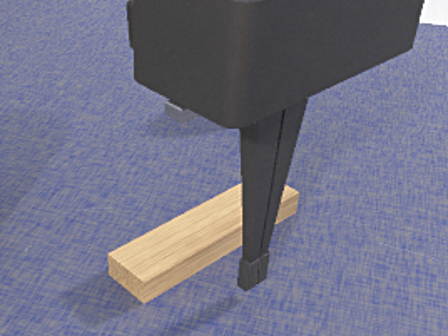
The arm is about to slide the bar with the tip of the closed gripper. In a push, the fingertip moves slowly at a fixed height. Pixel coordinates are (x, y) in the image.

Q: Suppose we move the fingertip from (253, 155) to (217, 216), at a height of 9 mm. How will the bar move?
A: It slides, and turns clockwise by about 10° (seen from above).
